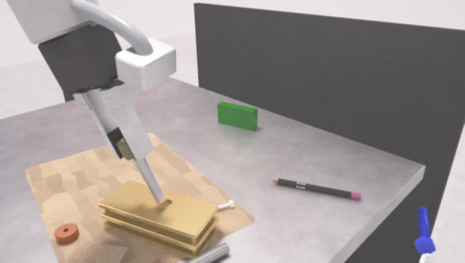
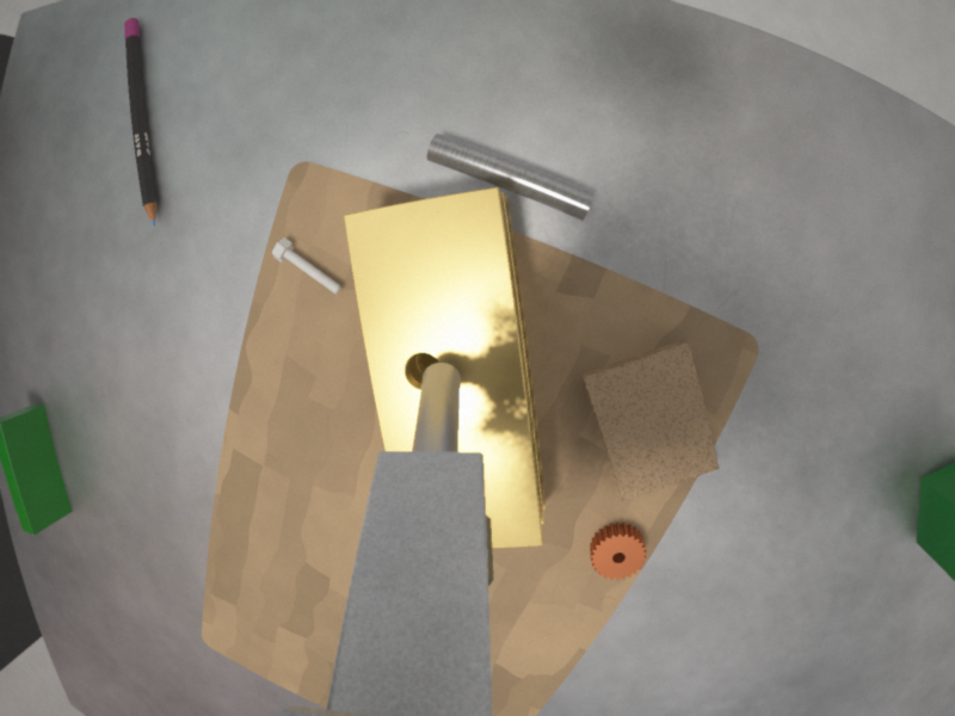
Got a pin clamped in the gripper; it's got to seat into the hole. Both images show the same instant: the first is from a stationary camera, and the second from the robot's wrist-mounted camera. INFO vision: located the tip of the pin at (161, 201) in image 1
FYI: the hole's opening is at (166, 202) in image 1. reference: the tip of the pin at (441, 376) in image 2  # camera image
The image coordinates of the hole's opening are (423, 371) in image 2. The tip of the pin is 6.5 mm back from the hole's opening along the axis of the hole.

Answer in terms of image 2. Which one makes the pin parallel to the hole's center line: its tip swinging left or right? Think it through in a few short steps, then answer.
Tip at (441, 376)
30 mm back along its center line: (437, 426)
If it were straight, that would be at (420, 401)
The difference has a component of 15.1 px right
At about 3.22 px/mm, that's 15.1 / 3.22 = 4.7 mm
Its rear end leans asin(4.7 / 30) = 9° that way, so its tip points left
Final answer: right
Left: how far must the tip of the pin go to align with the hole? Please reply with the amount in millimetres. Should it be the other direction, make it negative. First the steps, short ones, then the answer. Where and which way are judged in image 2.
Tip at (441, 376), hole at (423, 371)
Gap along the axis ≈ 6.5 mm
Pushed straight in, it lands at (445, 372)
Its miss has a component of 22.5 px right
Scale that way ≈ 2.65 px/mm
Offset = 22.5 / 2.65 = 8.5 mm
Final answer: 8.5
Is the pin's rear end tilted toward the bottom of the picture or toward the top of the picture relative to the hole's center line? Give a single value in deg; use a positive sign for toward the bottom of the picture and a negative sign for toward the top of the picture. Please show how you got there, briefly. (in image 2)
Tip at (441, 376)
30 mm back along its center line: (437, 426)
If it were straight, that would be at (420, 401)
The difference has a component of 25.8 px toward the bottom of the picture
At about 3.13 px/mm, that's 25.8 / 3.13 = 8.2 mm
Its rear end leans asin(8.2 / 30) = 16° that way, so its tip points toward the top of the picture
Final answer: 16
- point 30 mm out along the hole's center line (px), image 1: (164, 182)
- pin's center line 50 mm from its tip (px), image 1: (143, 168)
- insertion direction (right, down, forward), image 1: [0.02, 0.90, 0.43]
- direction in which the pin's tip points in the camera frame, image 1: [0.33, 0.86, 0.39]
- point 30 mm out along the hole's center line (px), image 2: (399, 394)
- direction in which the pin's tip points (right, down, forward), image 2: [0.00, -0.48, 0.88]
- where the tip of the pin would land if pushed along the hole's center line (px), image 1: (161, 206)
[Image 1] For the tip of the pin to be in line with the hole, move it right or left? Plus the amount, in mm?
right, 6.2 mm
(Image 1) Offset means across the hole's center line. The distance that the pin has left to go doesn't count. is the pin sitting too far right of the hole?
no
